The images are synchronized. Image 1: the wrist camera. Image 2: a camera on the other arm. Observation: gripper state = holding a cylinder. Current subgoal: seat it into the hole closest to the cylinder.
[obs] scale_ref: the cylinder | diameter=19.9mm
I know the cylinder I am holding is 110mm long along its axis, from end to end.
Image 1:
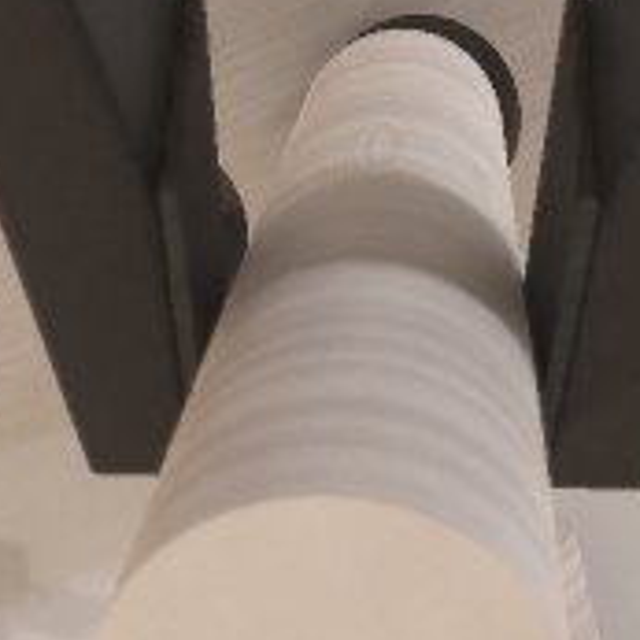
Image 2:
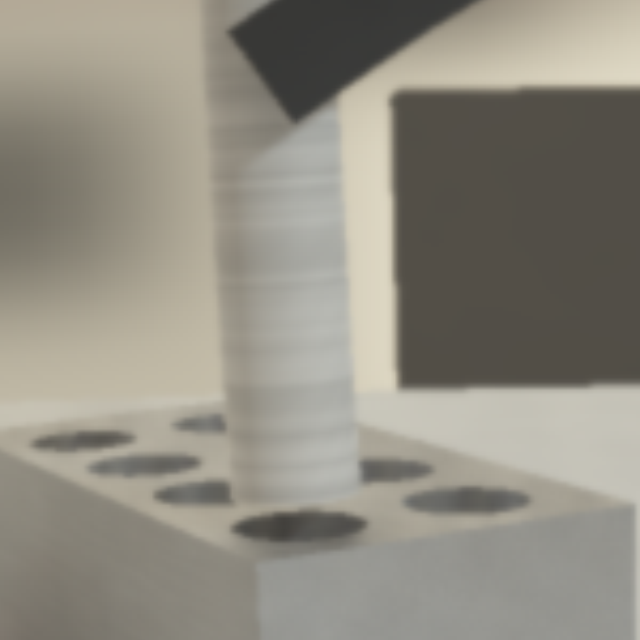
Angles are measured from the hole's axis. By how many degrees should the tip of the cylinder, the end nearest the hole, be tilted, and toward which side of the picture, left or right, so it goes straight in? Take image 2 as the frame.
2° to the left
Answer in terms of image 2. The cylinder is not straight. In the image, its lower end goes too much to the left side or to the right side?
right
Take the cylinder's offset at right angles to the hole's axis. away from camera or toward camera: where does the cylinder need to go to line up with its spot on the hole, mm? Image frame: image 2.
toward camera, 1.7 mm
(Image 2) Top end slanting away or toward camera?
away
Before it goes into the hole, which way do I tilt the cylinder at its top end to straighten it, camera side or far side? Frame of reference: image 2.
Camera side
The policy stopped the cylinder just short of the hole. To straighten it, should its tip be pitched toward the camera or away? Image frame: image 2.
Its tip should be pitched away from the camera.
